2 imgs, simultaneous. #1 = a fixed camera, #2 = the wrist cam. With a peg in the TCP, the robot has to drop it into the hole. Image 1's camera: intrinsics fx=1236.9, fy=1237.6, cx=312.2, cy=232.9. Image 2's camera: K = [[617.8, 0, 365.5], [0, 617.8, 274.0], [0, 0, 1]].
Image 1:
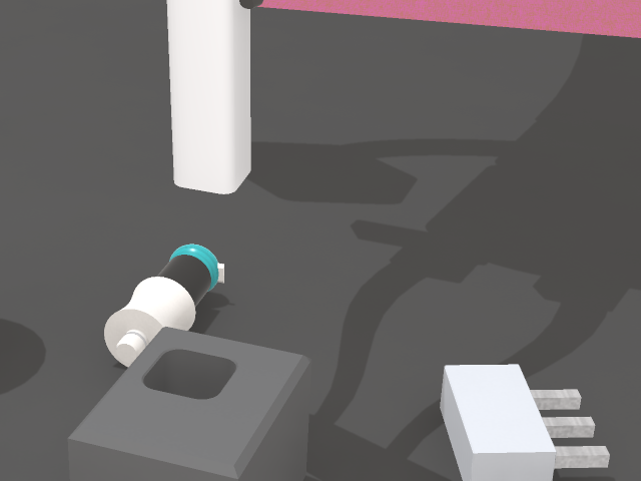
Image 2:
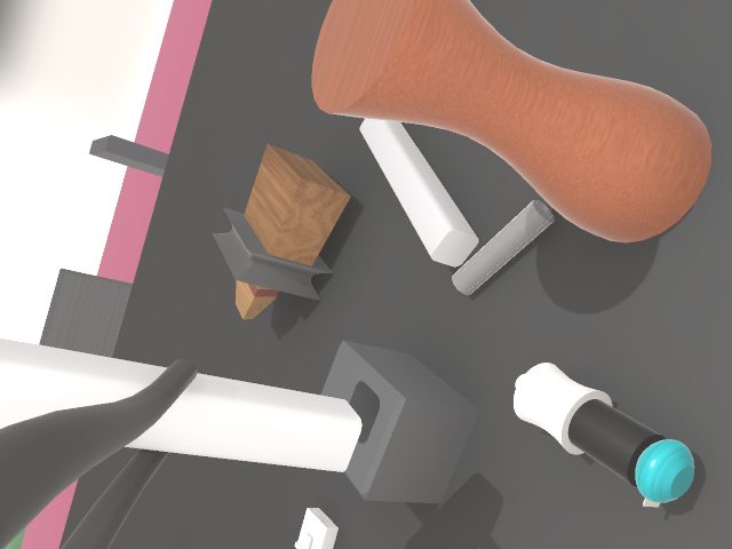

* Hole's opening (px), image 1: [190, 372]
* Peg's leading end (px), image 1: [212, 175]
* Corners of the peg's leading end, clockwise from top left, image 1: [194, 156], [254, 166], [232, 195], [169, 185]
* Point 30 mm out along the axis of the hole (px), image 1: [190, 249]
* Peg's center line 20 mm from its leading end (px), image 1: [211, 97]
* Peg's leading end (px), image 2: [342, 434]
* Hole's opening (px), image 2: [360, 411]
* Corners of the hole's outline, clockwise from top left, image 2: [358, 377], [382, 401], [363, 448], [341, 421]
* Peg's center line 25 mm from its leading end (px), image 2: [253, 421]
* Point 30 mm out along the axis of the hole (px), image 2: [282, 401]
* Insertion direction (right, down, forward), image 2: [0.82, 0.23, 0.53]
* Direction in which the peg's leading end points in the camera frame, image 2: [0.85, 0.25, 0.46]
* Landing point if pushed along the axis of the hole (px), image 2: [430, 444]
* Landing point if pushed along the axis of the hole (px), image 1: [211, 287]
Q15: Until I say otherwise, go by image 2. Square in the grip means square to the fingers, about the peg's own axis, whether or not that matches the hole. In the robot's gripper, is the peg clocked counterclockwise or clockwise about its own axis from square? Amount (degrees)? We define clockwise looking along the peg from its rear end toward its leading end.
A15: Counterclockwise, 1°
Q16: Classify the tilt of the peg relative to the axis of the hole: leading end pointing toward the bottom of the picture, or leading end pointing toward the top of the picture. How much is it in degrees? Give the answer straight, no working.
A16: Down, 2°
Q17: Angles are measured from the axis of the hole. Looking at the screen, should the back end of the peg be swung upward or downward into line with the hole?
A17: downward
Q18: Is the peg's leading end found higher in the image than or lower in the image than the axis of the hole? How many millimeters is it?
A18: Lower, 7.2 mm
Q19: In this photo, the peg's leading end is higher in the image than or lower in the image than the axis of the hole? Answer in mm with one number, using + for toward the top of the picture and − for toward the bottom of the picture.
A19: -7.2
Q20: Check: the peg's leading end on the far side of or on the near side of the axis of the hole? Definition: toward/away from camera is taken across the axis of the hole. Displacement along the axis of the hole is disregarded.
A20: Near side
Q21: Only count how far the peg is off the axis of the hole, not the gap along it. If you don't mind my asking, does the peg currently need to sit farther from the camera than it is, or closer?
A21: farther
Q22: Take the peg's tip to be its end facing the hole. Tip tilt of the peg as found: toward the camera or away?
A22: As found, the tip is tilted 4° toward the camera.
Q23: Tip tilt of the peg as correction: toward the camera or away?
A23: As correction, the tip should be tilted 4° away from the camera.
